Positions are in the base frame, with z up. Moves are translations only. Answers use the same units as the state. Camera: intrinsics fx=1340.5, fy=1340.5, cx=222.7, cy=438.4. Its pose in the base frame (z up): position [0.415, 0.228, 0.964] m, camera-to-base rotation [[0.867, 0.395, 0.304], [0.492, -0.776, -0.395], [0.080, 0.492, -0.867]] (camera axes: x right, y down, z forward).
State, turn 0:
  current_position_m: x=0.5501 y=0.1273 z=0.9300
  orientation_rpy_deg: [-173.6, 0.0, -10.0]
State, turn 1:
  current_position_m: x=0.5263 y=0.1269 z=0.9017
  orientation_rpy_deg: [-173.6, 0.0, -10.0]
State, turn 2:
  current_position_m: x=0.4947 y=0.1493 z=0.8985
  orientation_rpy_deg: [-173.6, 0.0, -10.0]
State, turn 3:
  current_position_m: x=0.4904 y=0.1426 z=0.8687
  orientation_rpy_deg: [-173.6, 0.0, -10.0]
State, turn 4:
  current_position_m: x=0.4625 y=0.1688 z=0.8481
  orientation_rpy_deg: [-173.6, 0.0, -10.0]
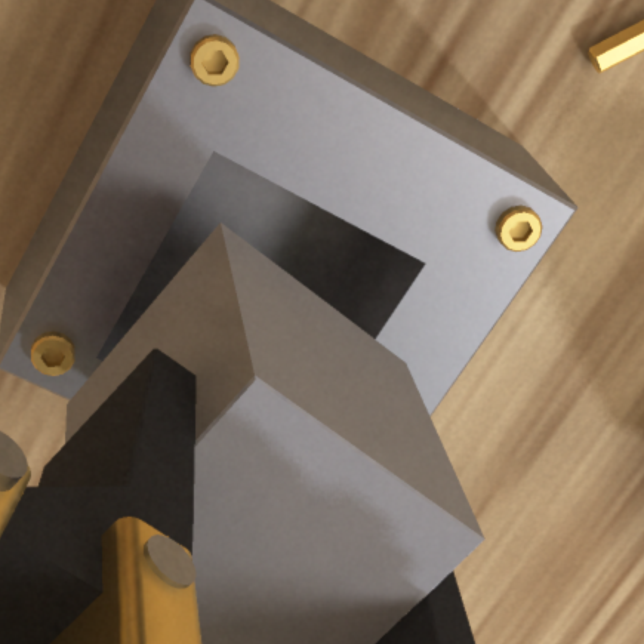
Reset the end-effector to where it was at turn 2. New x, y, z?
x=0.4947 y=0.1493 z=0.8985

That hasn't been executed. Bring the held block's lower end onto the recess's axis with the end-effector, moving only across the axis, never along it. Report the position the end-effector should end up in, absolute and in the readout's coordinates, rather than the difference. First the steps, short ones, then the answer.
Now at x=0.4625 y=0.1688 z=0.8481
Move by x=0.0003 y=0.0067 z=0.0000
x: 0.4625 + 0.0003 = 0.4628
y: 0.1688 + 0.0067 = 0.1755
z: 0.8481 + 0.0000 = 0.8481
Answer: x=0.4628 y=0.1755 z=0.8481
